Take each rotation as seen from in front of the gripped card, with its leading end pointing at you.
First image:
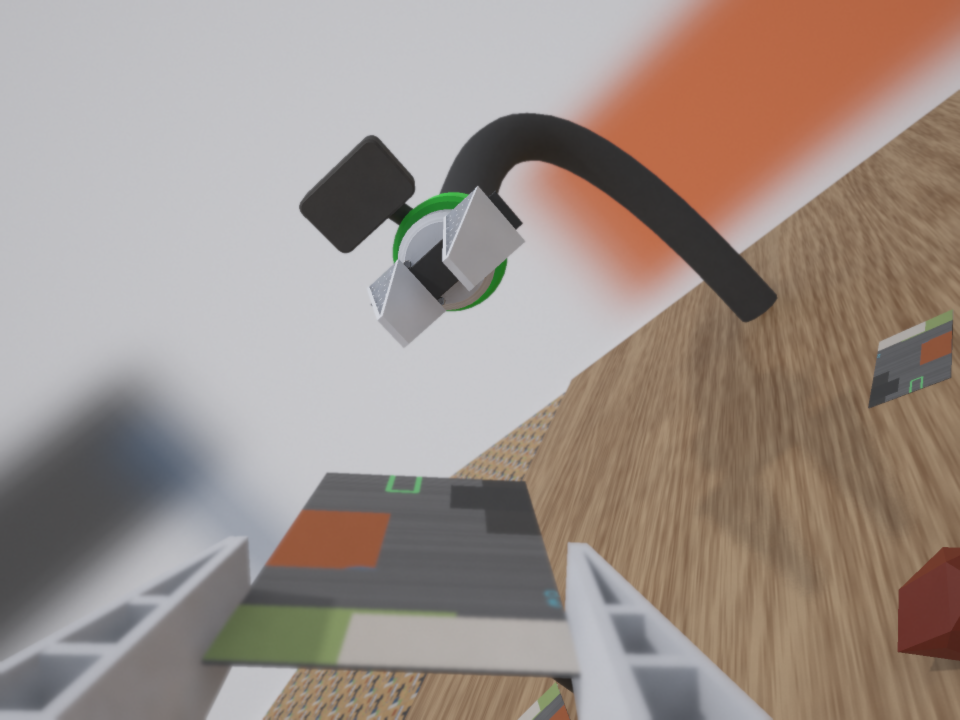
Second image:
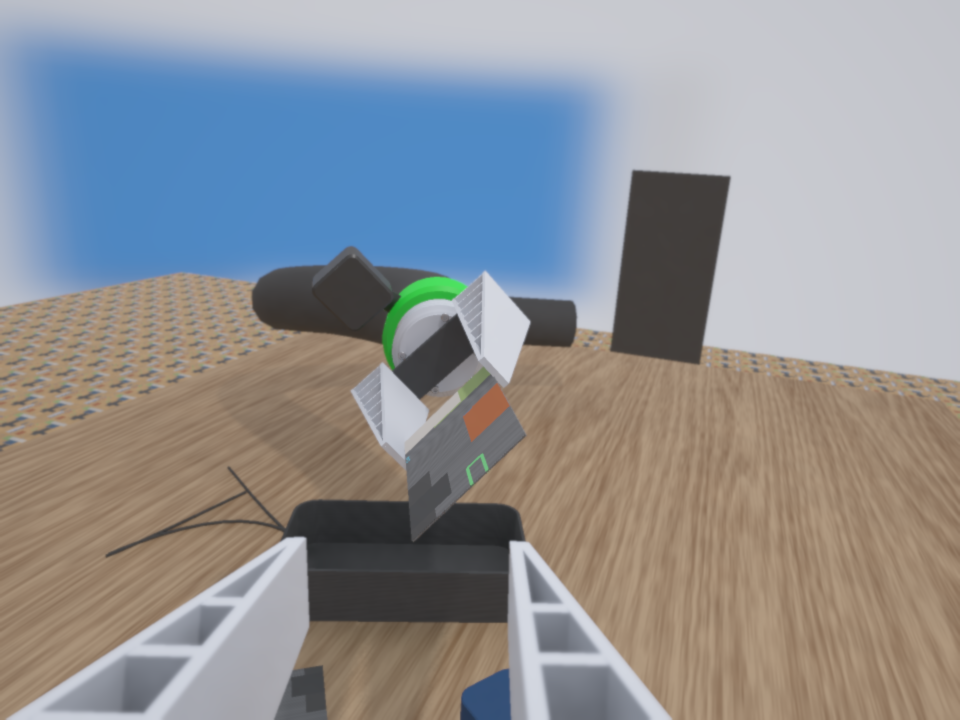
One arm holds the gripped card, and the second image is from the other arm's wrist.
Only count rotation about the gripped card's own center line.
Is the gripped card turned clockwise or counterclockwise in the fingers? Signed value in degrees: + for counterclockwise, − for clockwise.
2.3
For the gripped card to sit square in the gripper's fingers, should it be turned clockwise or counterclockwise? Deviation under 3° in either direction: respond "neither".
neither
